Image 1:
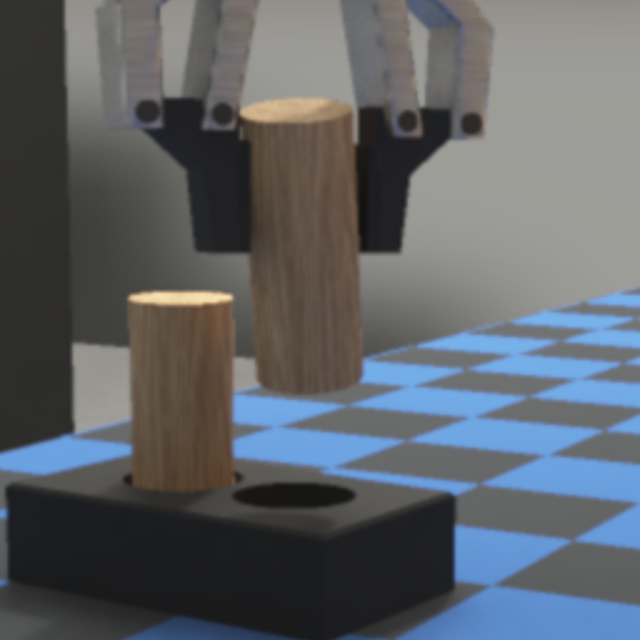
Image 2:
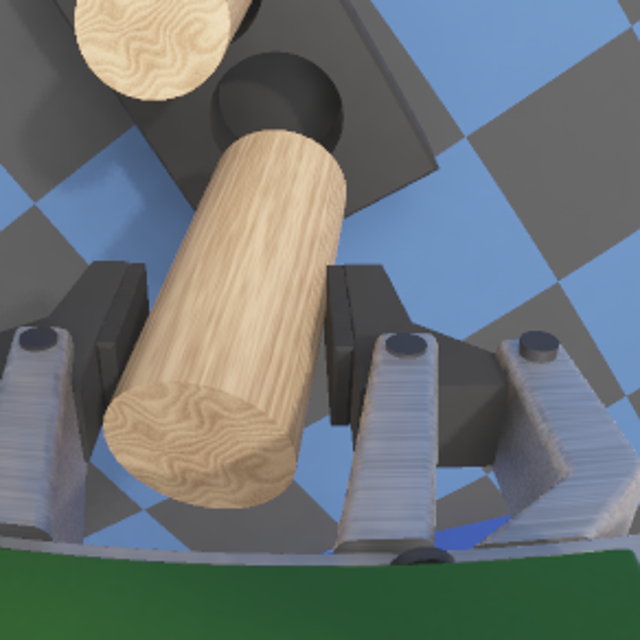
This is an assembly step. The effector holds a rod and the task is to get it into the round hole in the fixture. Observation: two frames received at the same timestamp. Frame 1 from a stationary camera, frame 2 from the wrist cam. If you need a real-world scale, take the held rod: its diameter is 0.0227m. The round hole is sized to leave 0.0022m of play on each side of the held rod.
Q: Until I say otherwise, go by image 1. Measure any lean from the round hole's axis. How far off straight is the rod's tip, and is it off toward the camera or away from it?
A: 11.4°, away from the camera

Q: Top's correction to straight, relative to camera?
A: 11.4° away from the camera.

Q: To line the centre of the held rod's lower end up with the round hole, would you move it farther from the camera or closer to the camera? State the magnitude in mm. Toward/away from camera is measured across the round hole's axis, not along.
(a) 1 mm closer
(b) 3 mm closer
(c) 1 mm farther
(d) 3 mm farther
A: d

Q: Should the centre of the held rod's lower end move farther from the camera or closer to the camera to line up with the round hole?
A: farther

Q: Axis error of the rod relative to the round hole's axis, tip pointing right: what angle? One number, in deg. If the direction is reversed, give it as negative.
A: 2.8

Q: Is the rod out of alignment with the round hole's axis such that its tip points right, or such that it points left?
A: right

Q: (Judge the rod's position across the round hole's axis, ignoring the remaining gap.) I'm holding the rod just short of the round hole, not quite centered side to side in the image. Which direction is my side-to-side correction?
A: Leftward.

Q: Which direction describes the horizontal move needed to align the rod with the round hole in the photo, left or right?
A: Left
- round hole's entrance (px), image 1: (294, 495)
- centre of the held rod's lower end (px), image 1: (310, 375)
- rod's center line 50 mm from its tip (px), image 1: (298, 144)
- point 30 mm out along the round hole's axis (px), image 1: (293, 357)
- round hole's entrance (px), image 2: (276, 117)
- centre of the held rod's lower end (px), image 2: (279, 189)
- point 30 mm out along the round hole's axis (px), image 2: (267, 171)
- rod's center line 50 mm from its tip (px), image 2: (211, 407)
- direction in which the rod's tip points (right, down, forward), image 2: [0.17, -0.54, 0.83]
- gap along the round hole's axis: 27 mm
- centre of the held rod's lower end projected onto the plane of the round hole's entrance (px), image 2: (285, 139)
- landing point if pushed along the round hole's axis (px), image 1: (310, 498)
